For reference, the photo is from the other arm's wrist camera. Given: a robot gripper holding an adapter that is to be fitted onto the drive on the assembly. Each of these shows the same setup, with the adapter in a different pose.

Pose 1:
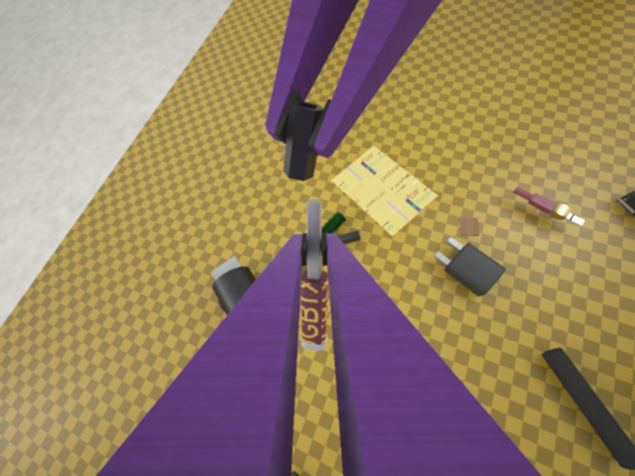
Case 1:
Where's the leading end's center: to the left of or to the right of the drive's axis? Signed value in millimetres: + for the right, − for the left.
-7.0
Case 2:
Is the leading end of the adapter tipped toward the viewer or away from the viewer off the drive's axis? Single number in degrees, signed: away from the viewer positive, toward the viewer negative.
16
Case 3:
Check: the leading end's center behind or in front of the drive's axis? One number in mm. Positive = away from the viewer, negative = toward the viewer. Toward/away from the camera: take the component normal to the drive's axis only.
-6.2
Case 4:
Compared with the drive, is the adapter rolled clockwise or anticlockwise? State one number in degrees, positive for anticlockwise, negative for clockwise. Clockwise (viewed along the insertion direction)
5
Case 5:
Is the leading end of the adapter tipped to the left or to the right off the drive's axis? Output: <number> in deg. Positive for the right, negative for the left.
-9

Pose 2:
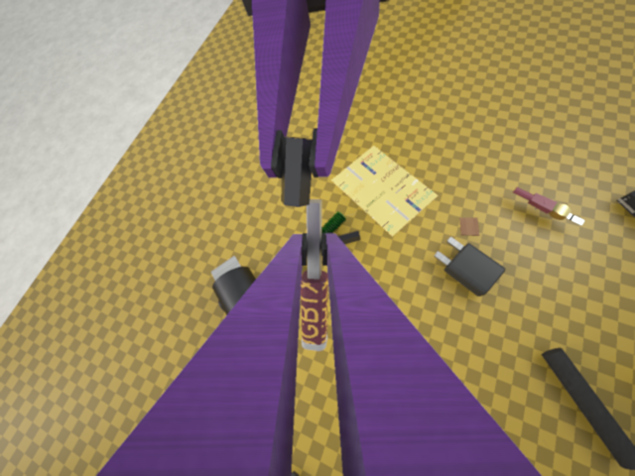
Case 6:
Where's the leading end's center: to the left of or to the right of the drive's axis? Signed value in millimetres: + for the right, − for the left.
-8.8
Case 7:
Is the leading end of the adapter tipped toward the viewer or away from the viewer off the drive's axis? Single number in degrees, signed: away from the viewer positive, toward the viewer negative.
0
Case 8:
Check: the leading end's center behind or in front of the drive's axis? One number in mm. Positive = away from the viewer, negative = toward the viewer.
-6.1
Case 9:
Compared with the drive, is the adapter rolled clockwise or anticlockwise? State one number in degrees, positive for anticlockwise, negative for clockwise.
-2
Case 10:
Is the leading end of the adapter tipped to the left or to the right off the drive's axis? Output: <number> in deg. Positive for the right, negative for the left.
-5

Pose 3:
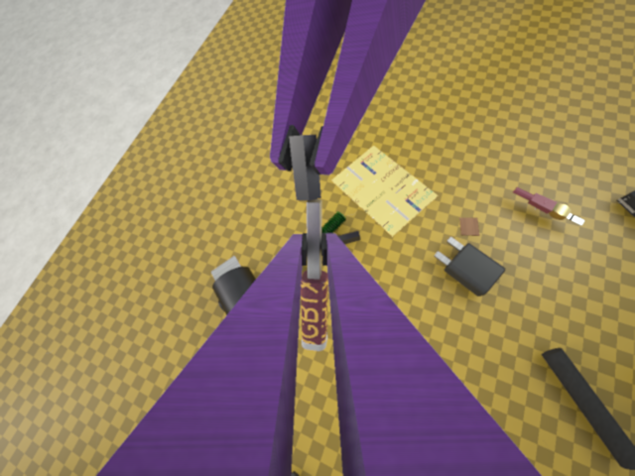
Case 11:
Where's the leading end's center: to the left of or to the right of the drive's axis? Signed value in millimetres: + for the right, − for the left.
-2.6
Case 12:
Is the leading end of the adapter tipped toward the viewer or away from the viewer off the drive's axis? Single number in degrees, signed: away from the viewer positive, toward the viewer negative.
-1
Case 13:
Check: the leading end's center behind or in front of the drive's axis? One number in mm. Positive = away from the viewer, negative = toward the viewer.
0.3
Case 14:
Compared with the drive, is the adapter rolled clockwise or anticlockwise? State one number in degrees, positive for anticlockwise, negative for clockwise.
-17
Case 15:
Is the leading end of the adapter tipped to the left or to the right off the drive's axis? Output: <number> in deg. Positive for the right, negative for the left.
5
